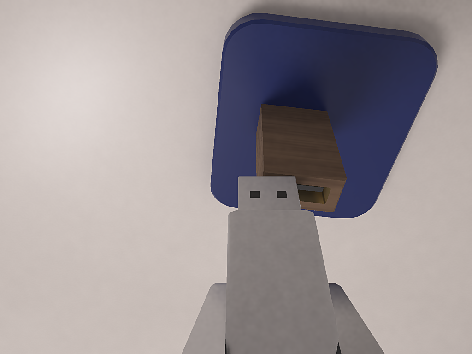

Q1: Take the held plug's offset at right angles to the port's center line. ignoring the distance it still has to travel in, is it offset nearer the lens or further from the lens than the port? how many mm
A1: nearer the lens, 4.0 mm

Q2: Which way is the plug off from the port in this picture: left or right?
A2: left

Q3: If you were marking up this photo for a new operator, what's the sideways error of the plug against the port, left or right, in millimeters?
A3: Left, 7.1 mm

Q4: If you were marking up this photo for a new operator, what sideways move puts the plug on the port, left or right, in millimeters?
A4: Right, 7.1 mm

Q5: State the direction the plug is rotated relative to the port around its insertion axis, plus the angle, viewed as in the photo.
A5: counterclockwise, 6°

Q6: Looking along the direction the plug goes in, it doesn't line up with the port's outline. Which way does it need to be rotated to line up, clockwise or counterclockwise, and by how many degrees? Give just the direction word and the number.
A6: clockwise 6

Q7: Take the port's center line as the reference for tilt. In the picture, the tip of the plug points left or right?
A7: left

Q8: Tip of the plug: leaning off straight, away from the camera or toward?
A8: Toward

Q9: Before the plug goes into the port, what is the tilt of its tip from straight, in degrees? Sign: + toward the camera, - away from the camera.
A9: +2°

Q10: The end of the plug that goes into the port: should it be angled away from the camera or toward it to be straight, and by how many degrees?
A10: Away from the camera, 2°
